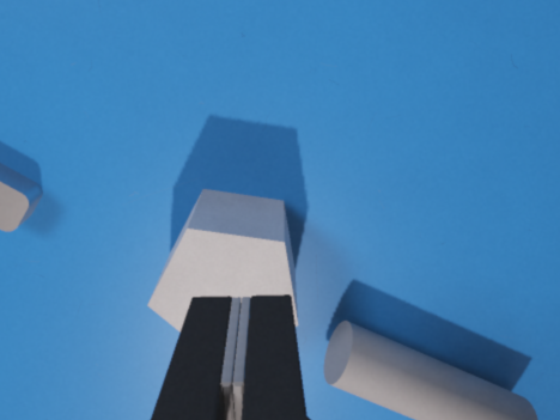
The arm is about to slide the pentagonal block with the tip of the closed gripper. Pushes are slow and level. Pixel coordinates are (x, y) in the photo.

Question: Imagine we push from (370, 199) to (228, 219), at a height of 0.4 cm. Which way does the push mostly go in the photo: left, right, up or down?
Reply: left

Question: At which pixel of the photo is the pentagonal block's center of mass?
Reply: (231, 267)

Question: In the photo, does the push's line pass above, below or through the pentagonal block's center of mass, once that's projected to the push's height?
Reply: Above it

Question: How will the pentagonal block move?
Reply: It slides, and turns counterclockwise by about 45° (seen from above).
